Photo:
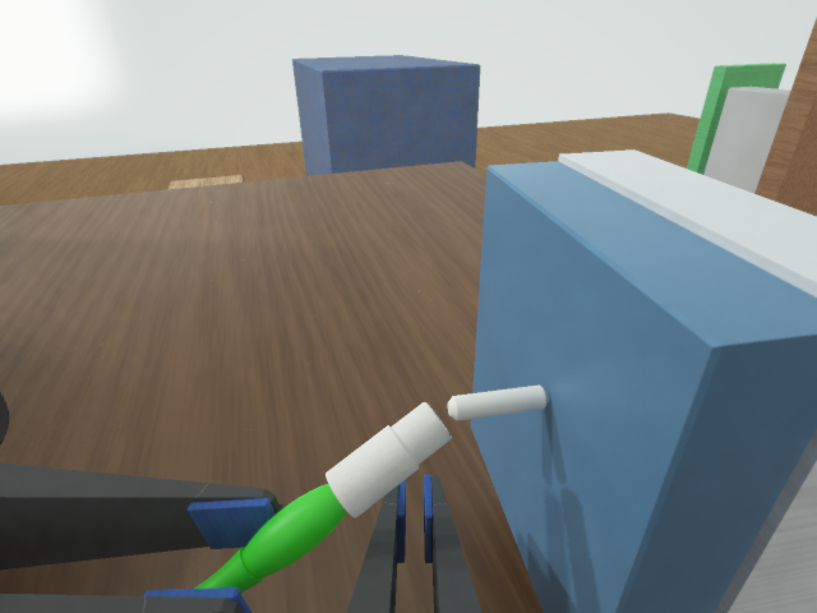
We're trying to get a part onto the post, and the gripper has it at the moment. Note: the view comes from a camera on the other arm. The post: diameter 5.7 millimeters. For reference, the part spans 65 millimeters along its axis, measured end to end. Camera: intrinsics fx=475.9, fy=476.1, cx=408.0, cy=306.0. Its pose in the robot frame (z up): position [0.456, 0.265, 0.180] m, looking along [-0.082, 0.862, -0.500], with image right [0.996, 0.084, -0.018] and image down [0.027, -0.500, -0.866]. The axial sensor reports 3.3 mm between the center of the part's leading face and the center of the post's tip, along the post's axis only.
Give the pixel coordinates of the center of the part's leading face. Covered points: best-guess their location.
(438, 419)
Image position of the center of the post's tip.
(449, 409)
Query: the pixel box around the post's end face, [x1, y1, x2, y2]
[447, 402, 450, 415]
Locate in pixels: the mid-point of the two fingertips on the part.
(265, 564)
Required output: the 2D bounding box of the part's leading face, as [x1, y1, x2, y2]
[424, 401, 452, 438]
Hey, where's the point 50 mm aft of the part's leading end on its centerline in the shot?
(245, 569)
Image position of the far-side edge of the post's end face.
(447, 409)
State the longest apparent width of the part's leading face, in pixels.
46 px
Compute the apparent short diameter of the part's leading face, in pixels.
3 px
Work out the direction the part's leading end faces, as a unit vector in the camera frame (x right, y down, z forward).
[0.80, -0.58, 0.15]
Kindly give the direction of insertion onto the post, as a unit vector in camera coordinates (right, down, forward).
[0.99, -0.10, 0.13]
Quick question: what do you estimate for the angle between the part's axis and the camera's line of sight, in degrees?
86 degrees
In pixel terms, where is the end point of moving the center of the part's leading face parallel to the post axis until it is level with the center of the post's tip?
(452, 417)
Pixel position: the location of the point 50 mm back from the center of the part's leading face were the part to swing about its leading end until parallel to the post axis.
(203, 450)
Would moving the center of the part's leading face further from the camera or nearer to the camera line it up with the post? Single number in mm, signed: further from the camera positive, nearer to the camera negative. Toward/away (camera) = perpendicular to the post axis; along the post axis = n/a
+2.9
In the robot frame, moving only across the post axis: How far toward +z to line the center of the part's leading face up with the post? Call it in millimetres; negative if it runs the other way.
-0.6
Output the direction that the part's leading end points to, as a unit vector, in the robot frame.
[0.77, 0.49, 0.41]
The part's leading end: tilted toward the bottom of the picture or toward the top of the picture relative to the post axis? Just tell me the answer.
up
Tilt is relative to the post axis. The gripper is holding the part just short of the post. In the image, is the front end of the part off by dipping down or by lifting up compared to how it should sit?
up
